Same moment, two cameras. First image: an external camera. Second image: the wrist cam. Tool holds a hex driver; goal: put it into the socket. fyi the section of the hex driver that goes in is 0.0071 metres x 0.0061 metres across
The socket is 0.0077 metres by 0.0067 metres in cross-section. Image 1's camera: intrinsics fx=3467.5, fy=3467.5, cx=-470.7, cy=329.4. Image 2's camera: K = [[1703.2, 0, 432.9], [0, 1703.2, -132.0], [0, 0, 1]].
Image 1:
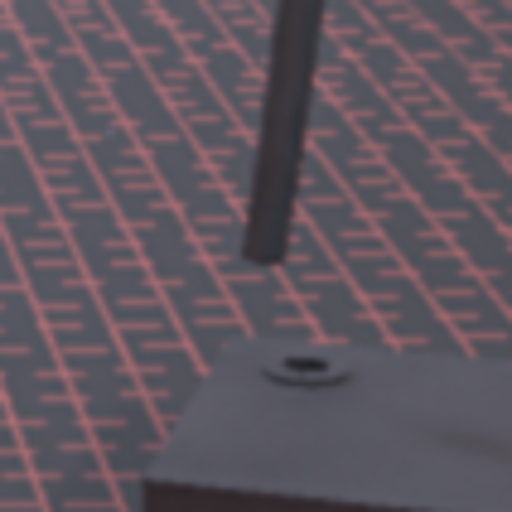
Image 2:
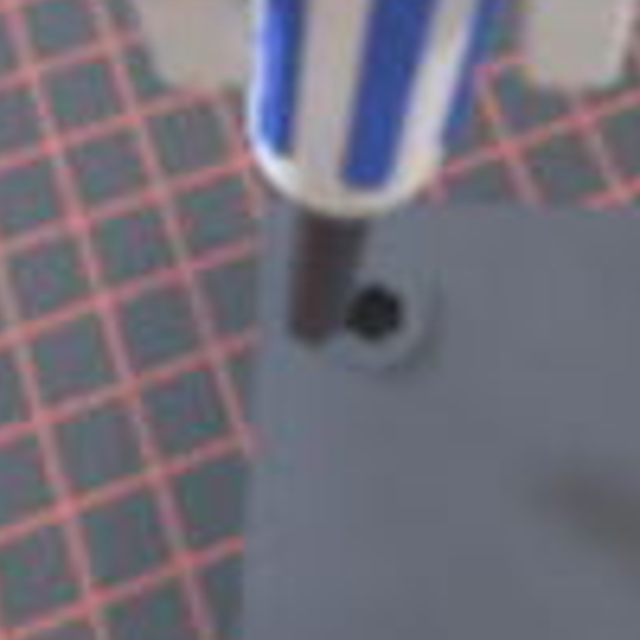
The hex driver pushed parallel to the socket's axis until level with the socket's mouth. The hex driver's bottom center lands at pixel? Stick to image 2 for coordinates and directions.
[321, 355]
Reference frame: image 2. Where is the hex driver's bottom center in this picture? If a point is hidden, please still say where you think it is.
[315, 317]
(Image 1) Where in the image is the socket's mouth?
[305, 364]
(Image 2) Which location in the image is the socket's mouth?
[373, 313]
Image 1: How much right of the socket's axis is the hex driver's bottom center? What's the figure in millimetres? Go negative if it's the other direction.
-6.7
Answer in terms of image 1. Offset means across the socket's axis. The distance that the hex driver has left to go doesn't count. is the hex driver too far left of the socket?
yes
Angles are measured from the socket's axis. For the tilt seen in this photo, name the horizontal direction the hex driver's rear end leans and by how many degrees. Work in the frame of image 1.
Right, 5°
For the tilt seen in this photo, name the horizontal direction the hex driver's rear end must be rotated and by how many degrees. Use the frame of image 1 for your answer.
Left, 5°
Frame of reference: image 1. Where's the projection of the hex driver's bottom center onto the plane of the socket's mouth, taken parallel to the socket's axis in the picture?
[259, 371]
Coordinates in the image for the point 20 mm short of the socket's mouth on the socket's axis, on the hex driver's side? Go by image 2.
[371, 264]
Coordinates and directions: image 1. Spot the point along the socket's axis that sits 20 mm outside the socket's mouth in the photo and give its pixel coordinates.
[311, 236]
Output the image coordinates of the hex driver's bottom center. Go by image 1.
[264, 259]
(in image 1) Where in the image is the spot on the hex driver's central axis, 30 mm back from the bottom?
[291, 62]
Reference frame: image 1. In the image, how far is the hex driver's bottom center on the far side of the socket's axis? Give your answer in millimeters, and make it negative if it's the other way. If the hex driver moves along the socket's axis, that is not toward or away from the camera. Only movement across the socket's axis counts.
-3.9
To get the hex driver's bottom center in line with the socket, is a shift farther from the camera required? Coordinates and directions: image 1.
Yes
